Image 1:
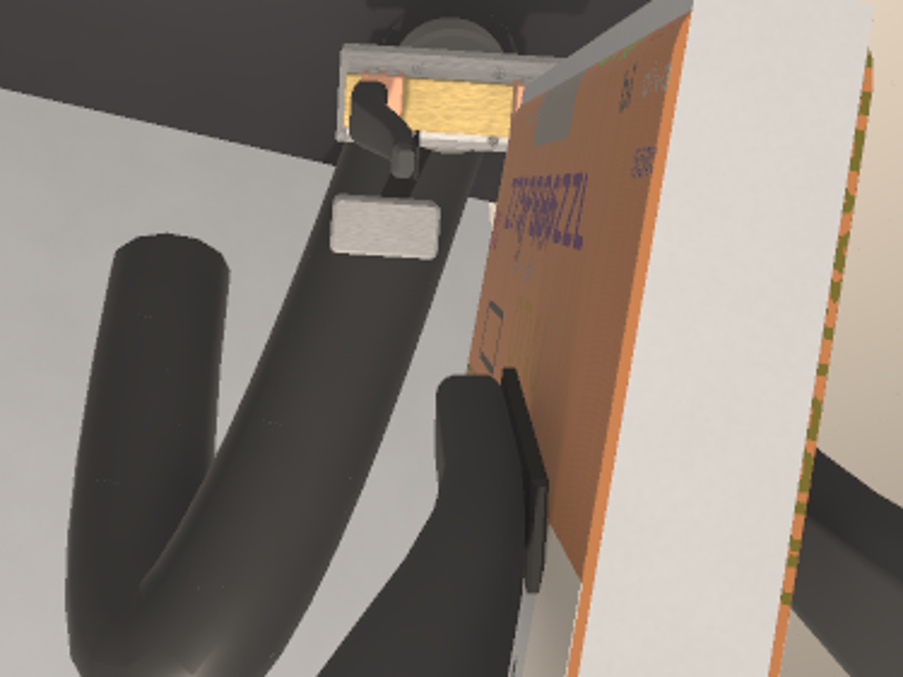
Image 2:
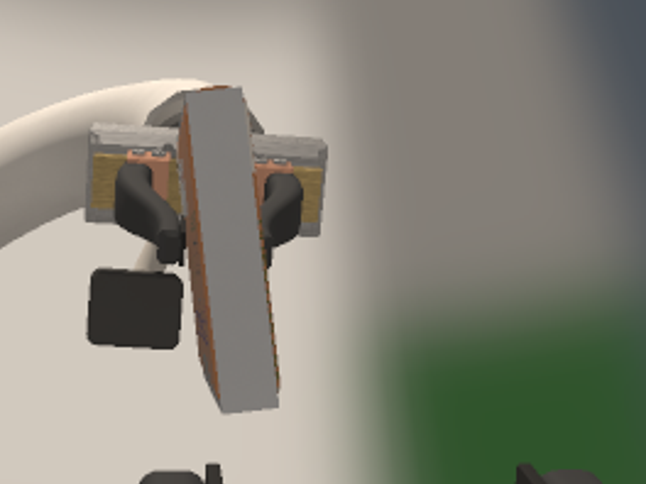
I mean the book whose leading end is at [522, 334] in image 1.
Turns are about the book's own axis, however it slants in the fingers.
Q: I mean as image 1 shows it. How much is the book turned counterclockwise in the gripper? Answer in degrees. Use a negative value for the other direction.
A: -10
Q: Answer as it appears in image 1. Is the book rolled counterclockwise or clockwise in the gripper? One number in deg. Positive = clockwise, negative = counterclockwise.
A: 10
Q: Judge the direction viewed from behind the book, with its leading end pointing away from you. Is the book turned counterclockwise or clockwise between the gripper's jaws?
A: Clockwise
